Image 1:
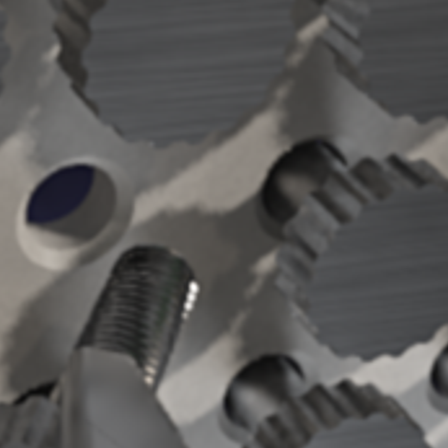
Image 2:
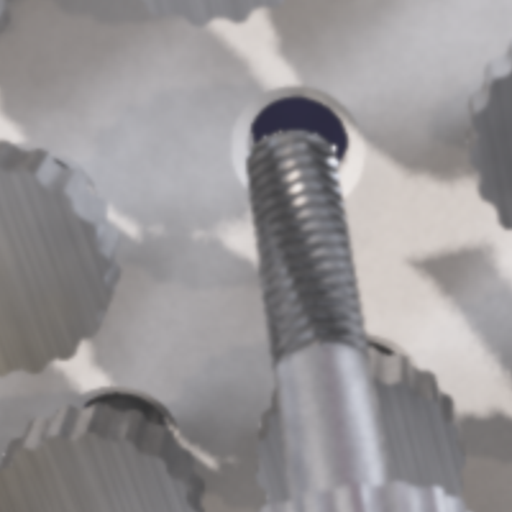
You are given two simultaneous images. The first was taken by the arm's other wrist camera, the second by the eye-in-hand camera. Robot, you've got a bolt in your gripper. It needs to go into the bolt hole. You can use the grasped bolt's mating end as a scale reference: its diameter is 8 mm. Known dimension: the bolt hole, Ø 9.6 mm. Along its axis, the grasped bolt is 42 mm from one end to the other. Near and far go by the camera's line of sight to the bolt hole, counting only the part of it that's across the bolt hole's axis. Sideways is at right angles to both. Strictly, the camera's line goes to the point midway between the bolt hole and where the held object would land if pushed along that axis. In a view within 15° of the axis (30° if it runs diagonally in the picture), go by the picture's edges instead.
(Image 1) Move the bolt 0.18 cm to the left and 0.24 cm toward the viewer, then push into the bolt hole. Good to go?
Not yet. Swing the bolt's rear end 28° to the right and 25° away from the viewer, pivoting on its tip. Then make that move, and slide it straight in.
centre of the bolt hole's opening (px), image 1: (76, 214)
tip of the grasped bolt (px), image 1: (154, 279)
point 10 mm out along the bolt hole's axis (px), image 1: (118, 266)
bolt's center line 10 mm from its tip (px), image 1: (130, 334)
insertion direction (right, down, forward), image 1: [-0.31, -0.50, 0.81]
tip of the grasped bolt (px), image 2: (290, 157)
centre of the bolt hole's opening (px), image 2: (298, 151)
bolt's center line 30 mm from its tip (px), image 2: (337, 471)
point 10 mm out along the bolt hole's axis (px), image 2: (292, 185)
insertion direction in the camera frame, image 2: [-0.10, -0.48, 0.87]
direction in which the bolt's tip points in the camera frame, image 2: [-0.19, -0.89, 0.41]
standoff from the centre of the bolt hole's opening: 1.17 cm
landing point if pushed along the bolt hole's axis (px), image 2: (296, 119)
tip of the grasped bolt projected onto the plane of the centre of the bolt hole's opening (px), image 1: (103, 217)
